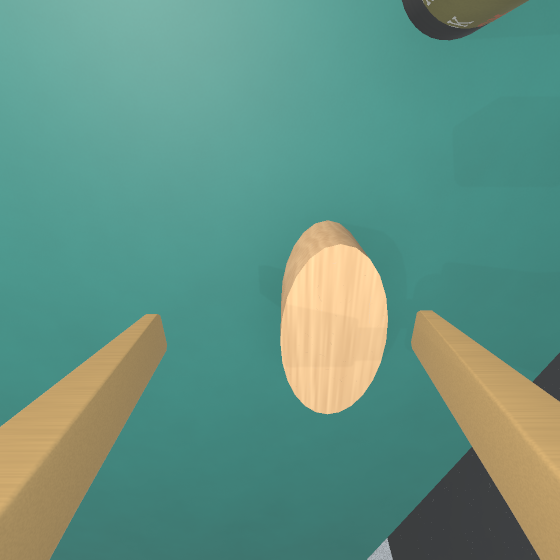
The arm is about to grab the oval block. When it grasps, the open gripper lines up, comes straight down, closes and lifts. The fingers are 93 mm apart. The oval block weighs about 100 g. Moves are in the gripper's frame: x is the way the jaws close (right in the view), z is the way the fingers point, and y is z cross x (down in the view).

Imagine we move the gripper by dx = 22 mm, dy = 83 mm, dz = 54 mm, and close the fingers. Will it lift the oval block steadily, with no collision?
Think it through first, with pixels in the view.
Open fingertips: (252, 387) and (393, 386)
Their height above the table: 16 mm
Way in: clear.
The fingers overlap it by 26 mm from their tips.
They meet a corner or a slope.
That's too steep for friction to hold.
Answer: No.
